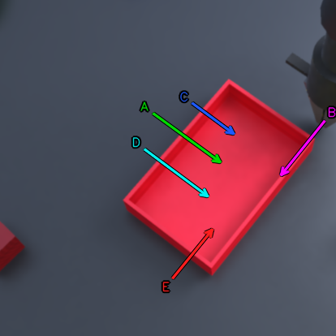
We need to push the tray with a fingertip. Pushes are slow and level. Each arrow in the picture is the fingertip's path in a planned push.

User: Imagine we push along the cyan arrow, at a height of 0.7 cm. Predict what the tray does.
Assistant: It slides, and turns counterclockwise by about 20° (seen from above).
